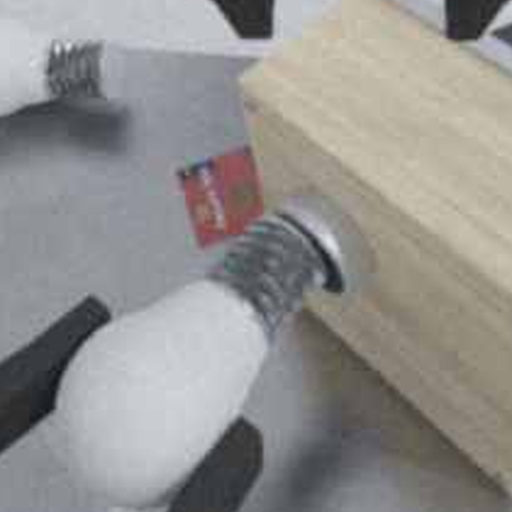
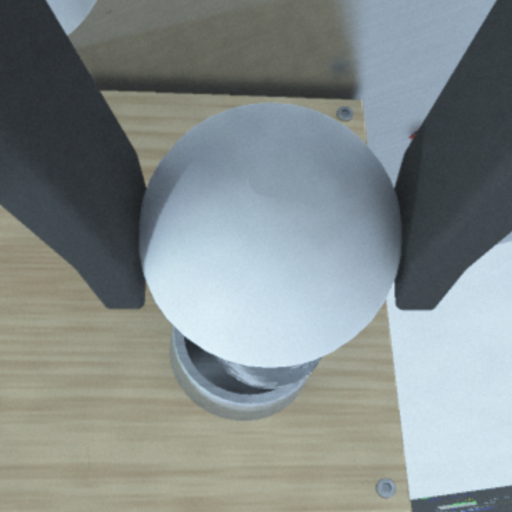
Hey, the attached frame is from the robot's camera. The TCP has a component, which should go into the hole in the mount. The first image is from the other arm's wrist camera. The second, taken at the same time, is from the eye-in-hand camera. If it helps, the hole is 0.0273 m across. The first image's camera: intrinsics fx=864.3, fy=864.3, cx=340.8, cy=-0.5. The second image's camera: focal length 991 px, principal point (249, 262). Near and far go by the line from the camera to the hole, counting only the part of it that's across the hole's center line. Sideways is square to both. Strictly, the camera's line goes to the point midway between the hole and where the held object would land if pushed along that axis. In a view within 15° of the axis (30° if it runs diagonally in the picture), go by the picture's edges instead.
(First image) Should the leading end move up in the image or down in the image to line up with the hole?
down
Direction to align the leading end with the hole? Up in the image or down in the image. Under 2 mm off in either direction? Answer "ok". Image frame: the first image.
down
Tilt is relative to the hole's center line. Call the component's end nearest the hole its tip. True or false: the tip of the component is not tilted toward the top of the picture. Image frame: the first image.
False
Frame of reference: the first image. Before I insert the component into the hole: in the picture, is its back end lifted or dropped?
Dropped
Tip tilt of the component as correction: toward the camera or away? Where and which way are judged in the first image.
As correction, the tip should be tilted 8.3° toward the camera.
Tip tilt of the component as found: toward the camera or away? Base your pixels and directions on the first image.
As found, the tip is tilted 8.3° away from the camera.
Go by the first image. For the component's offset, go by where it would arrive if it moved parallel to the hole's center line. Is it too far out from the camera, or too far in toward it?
Too far out from the camera, 2 mm.
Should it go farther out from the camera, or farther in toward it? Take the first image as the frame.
Farther in toward the camera, 2 mm.
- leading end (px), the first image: (291, 248)
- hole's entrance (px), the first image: (308, 254)
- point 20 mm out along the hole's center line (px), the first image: (253, 304)
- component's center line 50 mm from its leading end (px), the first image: (160, 393)
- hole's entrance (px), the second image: (246, 334)
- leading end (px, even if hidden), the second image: (269, 332)
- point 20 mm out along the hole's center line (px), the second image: (259, 295)
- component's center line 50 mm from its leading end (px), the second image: (269, 243)
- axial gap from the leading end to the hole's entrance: 0.002 m
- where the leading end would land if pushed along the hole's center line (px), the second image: (268, 336)
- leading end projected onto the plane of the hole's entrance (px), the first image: (297, 243)
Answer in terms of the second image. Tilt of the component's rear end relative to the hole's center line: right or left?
left
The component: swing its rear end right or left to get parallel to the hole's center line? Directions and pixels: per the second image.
right
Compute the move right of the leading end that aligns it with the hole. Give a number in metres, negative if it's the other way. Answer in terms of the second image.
-0.004
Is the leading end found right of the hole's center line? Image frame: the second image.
yes
